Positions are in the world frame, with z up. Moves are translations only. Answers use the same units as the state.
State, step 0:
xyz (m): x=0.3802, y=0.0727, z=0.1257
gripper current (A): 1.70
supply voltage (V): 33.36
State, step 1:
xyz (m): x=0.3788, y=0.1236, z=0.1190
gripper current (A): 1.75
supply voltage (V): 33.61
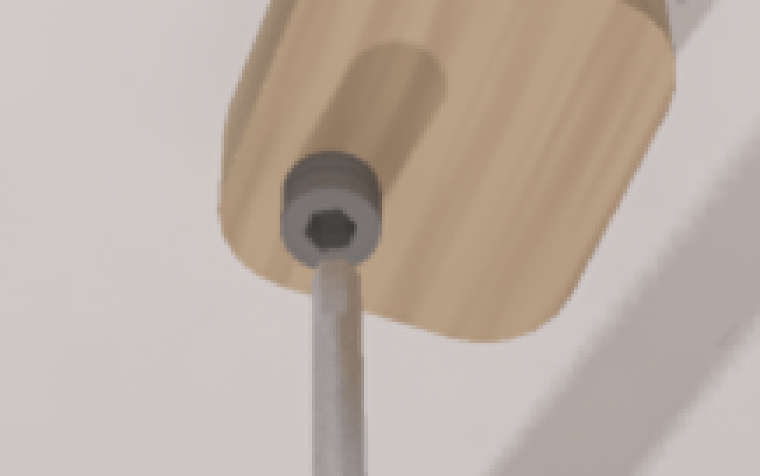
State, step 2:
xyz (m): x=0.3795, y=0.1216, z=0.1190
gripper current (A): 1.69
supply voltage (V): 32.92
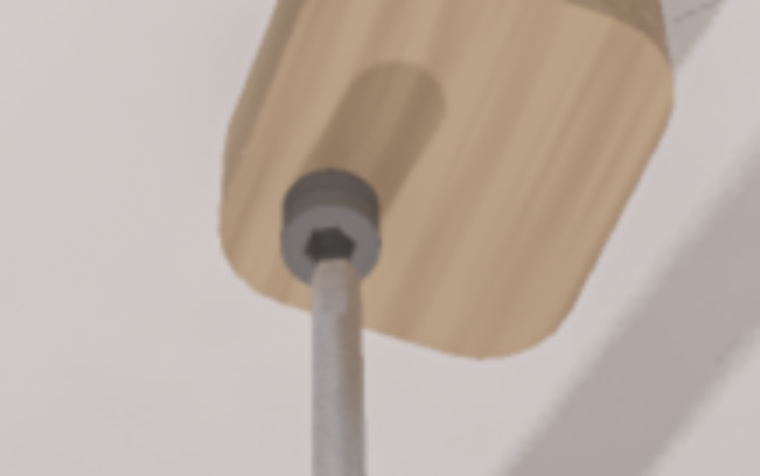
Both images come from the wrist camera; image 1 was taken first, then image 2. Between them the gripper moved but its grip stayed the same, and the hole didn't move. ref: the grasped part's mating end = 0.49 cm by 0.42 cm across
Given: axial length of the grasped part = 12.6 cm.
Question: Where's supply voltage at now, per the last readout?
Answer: 32.92 V
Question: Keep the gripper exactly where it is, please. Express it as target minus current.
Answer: x=0.0000, y=0.0000, z=0.0000
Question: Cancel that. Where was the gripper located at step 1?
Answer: x=0.3788, y=0.1236, z=0.1190
